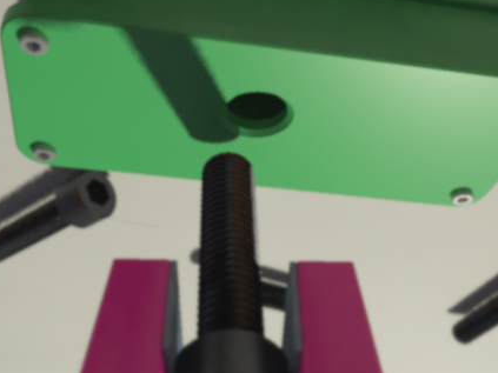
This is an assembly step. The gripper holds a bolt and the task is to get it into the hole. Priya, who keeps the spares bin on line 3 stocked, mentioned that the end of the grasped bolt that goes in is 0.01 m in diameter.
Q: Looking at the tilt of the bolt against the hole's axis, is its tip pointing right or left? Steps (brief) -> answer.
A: Tip at [227, 172]
30 mm back along its center line: [229, 288]
If it were straight, that would be at [225, 325]
The difference has a component of 5.5 px right
At about 6.31 px/mm, that's 5.5 / 6.31 = 0.9 mm
Its tail end leans asin(0.9 / 30) = 2° that way, so its tip points left
=> Left
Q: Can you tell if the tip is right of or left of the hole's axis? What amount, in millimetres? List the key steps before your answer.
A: Tip at [227, 172], hole at [256, 115]
Gap along the axis ≈ 5.9 mm
Pushed straight in, it lands at [228, 146]
Its miss has a component of 28.0 px left
Scale that way ≈ 5.39 px/mm
Offset = 28.0 / 5.39 = 5.2 mm
=> Left, 5.2 mm
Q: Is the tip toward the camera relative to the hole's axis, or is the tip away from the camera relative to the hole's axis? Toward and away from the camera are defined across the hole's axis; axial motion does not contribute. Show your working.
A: Tip at [227, 172], hole at [256, 115]
Gap along the axis ≈ 5.9 mm
Pushed straight in, it lands at [228, 146]
Its miss has a component of 30.9 px away from the camera
Scale that way ≈ 3.22 px/mm
Offset = 30.9 / 3.22 = 9.6 mm
=> Away
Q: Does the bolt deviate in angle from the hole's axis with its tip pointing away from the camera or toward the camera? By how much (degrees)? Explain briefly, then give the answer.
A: If it were straight, the bolt would be seen about 57° from end-on
It's seen about 36° from end-on
Its tail end leans 57 - 36 = 21° toward the camera, so its tip points away from the camera
=> Away, 21°
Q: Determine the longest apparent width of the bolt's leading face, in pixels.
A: 51 px
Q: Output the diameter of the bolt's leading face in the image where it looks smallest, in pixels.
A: 41 px
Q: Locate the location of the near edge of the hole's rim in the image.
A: [257, 95]
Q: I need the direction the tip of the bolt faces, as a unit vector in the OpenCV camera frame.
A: [-0.02, -0.60, 0.80]
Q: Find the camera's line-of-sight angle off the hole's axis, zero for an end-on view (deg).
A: 52°
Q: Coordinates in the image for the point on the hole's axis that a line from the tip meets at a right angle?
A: [256, 142]
